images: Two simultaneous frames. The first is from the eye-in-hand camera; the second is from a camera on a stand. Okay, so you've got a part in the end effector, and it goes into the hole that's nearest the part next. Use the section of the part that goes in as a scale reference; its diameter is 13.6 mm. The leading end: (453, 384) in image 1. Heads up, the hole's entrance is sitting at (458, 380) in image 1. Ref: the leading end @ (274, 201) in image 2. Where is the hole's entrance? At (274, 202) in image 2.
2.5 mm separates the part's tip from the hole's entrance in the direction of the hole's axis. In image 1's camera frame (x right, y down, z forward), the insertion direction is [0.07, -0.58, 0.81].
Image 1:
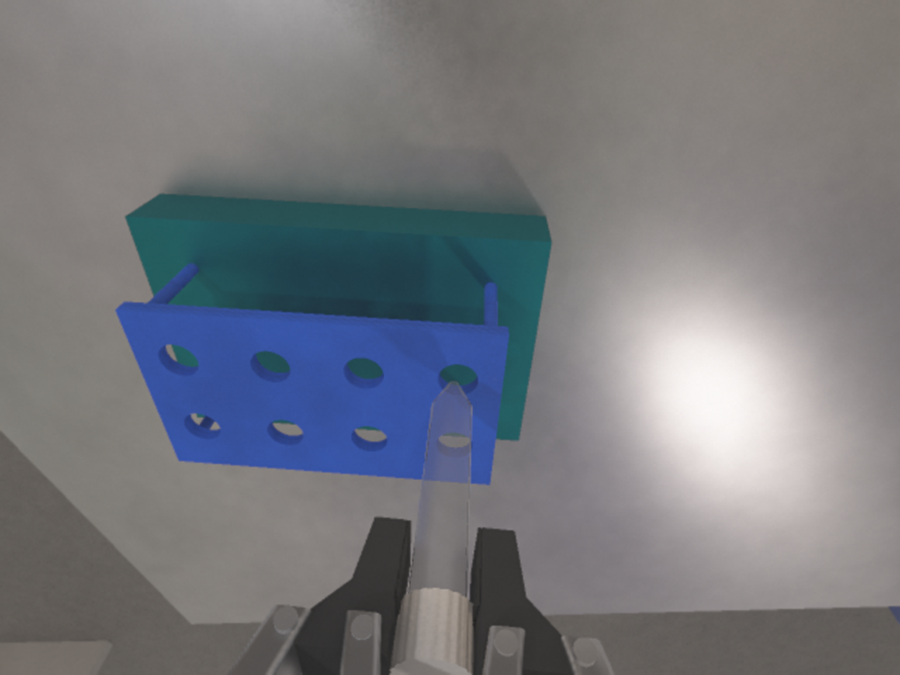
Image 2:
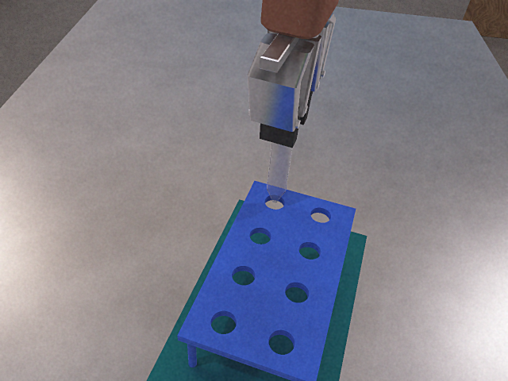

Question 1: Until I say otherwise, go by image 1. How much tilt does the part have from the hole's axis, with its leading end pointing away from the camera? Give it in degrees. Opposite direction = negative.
+1

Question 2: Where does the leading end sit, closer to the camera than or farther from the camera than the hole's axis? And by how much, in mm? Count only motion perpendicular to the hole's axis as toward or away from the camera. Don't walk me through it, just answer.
farther, 0.2 mm

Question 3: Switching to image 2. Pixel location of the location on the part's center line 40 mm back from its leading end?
(280, 157)

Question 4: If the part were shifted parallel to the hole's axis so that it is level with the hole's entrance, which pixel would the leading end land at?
(274, 203)

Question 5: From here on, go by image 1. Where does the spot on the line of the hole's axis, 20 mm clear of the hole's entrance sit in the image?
(454, 420)

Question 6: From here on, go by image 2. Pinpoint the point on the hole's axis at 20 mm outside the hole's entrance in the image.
(277, 181)

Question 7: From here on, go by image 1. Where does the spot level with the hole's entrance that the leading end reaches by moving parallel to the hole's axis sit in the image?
(454, 380)

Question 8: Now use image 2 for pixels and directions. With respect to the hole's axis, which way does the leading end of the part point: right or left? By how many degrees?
right, 1°
